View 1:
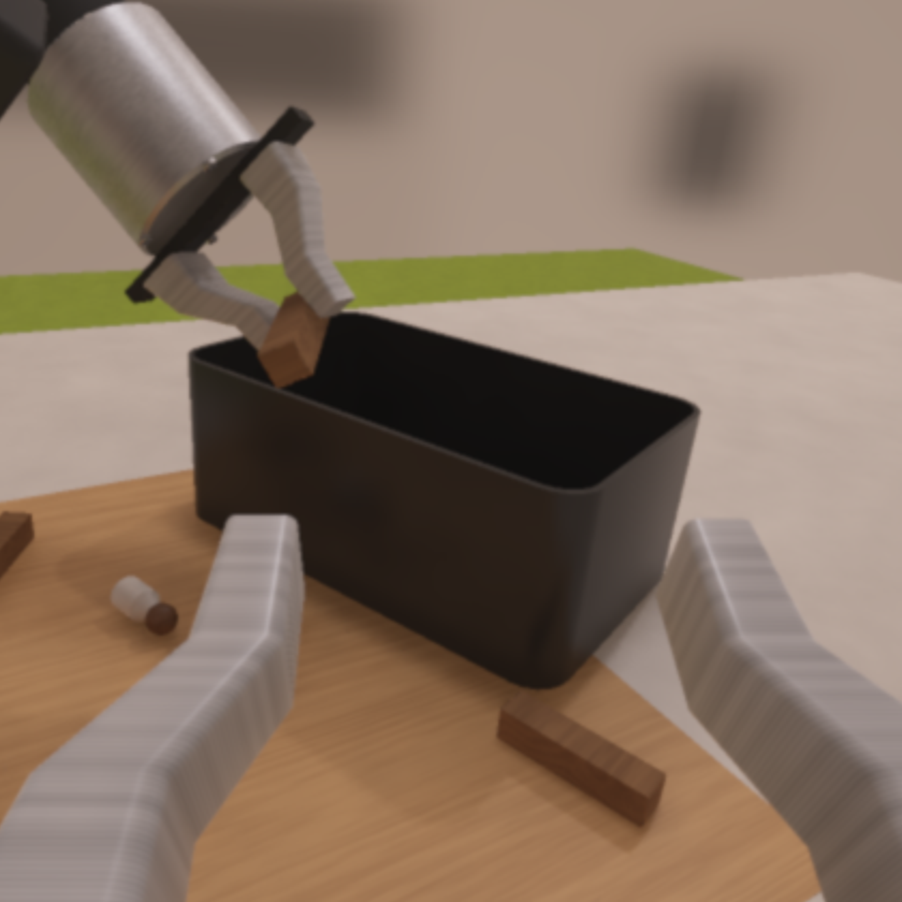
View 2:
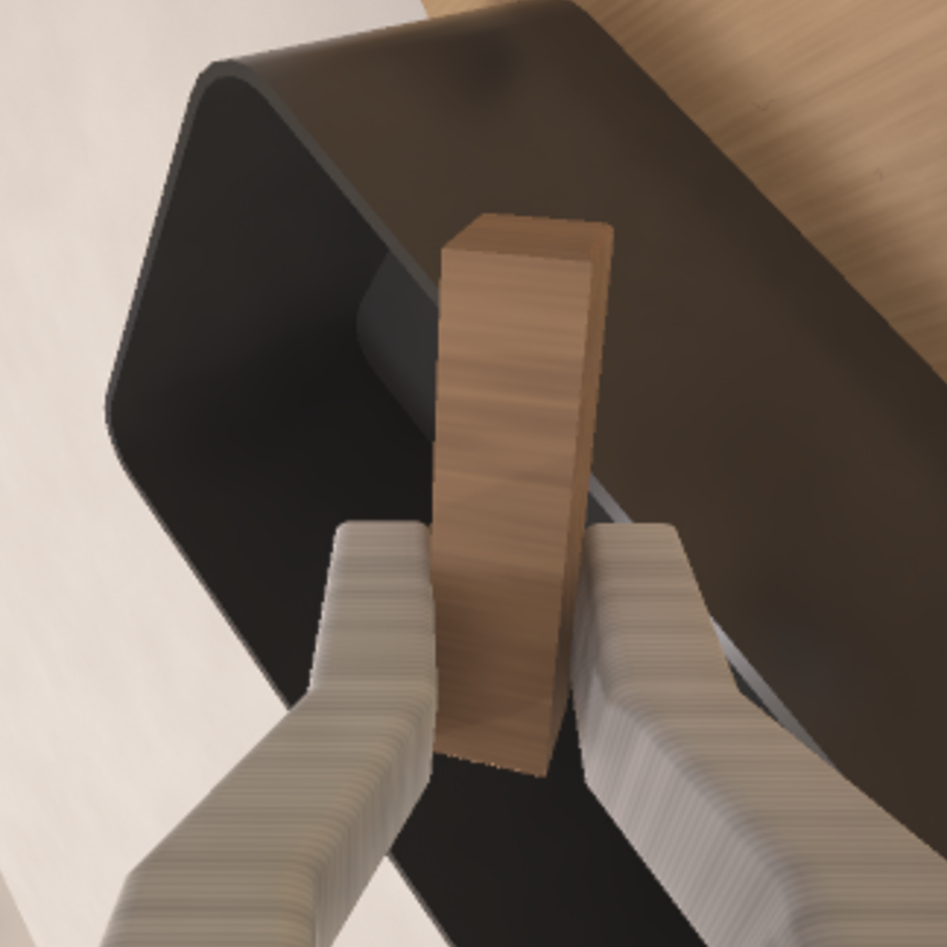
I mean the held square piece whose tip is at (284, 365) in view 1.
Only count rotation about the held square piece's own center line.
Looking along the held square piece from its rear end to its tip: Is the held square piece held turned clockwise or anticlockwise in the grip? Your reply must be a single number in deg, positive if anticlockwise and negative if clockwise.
19
